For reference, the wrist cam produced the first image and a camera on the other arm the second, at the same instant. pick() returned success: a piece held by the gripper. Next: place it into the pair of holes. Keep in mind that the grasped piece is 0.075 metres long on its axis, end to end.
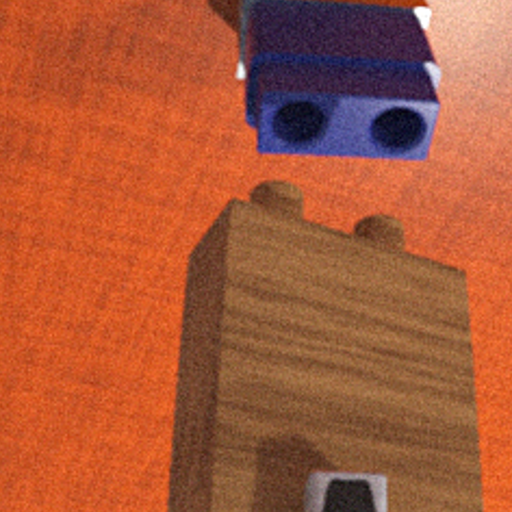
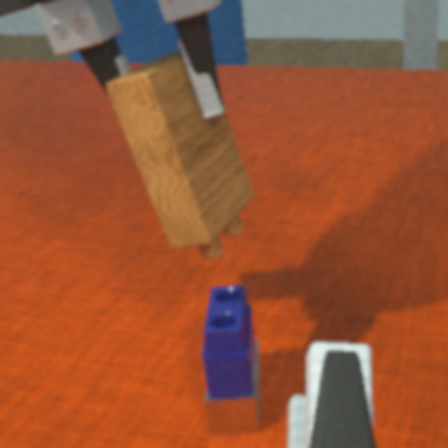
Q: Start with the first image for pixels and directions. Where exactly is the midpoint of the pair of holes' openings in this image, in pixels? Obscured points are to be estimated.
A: (348, 128)
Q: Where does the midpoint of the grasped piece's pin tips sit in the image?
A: (329, 210)
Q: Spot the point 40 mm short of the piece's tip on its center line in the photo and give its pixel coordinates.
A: (328, 433)
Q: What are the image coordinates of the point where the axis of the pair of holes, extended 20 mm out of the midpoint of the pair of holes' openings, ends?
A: (360, 194)
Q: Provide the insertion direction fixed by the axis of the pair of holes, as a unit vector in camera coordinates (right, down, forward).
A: [-0.10, -0.77, 0.63]
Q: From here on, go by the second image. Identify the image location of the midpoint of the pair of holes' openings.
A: (225, 306)
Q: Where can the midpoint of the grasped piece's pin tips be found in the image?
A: (223, 243)
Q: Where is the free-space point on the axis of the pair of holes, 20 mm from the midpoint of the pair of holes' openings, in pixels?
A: (220, 265)
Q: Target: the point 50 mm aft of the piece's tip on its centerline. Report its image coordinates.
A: (180, 128)
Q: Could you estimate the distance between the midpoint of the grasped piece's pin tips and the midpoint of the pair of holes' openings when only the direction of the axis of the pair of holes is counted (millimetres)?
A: 27 mm
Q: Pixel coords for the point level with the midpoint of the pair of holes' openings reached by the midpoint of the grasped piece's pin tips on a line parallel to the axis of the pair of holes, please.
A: (230, 298)
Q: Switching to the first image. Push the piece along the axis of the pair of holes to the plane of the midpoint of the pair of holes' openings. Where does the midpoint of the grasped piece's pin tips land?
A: (316, 119)
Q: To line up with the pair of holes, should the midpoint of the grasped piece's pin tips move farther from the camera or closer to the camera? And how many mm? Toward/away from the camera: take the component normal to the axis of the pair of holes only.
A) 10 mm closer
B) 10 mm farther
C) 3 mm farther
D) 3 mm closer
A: C
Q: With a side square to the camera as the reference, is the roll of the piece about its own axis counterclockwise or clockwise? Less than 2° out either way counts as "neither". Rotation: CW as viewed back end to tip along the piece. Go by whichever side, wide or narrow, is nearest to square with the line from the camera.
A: Clockwise
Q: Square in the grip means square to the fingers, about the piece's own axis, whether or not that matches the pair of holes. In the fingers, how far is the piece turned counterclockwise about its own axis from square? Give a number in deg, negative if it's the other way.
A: -20.9
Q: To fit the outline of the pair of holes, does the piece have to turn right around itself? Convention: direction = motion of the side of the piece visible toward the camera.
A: No
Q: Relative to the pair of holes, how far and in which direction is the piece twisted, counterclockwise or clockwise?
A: It's twisted 20.9° clockwise.
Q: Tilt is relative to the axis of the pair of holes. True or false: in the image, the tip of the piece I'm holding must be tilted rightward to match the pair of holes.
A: False
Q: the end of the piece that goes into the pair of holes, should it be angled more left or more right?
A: left
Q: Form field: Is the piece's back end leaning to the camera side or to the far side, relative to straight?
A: The back end leans 11.7° to the far side.
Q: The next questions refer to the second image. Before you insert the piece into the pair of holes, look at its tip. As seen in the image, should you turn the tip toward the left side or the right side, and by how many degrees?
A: The left side, 12.5 degrees
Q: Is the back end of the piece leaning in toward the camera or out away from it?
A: away
